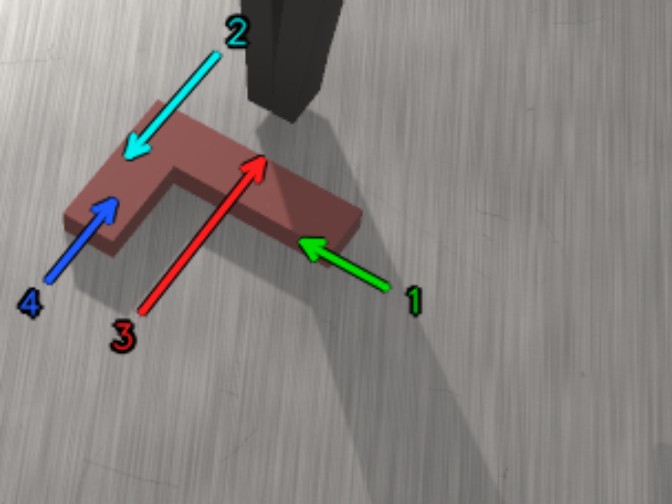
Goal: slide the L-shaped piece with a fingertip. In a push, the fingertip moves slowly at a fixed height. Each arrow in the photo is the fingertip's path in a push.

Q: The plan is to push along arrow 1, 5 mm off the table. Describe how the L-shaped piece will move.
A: It slides along with almost no turn.
